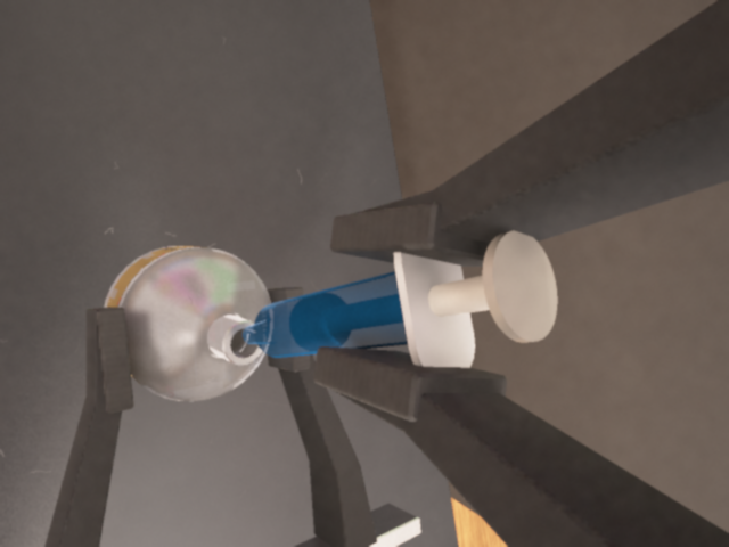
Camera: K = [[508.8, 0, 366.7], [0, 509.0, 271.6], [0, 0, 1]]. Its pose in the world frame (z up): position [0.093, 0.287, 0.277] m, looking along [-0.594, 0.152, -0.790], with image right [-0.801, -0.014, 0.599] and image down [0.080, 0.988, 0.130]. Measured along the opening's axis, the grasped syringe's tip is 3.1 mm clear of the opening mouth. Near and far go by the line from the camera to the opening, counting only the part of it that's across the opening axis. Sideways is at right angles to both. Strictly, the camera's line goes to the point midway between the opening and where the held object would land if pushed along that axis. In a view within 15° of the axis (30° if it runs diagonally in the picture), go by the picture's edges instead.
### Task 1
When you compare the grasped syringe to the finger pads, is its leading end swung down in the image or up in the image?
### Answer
Down

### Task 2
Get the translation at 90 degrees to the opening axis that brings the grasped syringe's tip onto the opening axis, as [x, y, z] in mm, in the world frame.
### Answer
[0.4, 2.5, 0.2]

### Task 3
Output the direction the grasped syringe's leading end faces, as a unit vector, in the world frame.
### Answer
[0.09, 0.30, -0.95]

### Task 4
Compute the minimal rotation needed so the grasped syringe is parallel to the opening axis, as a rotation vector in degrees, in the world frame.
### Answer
[-14, 5, 0]

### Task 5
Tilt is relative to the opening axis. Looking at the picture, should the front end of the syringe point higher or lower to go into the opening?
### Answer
higher

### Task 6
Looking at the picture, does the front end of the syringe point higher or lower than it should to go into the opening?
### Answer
lower

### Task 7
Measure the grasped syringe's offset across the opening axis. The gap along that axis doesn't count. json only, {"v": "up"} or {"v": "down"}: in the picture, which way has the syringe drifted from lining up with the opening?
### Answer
{"v": "up"}

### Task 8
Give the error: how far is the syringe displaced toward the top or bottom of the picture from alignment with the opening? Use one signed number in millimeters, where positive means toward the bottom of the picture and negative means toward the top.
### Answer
-2 mm

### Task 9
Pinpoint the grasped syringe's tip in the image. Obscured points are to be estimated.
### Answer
(251, 335)

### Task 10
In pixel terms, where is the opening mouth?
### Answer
(244, 343)

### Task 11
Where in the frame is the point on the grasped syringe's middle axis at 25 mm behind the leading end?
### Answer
(310, 324)

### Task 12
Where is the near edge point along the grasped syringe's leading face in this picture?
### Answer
(243, 331)

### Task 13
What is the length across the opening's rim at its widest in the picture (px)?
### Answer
31 px

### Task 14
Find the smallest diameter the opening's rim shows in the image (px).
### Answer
27 px

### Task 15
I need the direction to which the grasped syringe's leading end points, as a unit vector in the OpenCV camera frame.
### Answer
[-0.64, 0.18, 0.74]

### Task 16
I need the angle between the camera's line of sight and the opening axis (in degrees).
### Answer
26°

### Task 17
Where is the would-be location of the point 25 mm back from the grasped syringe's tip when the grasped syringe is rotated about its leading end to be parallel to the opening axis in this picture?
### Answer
(304, 355)

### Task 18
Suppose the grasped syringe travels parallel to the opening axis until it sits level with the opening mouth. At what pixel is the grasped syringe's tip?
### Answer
(245, 332)

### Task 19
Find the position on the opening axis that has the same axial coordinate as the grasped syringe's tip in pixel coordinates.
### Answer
(250, 345)
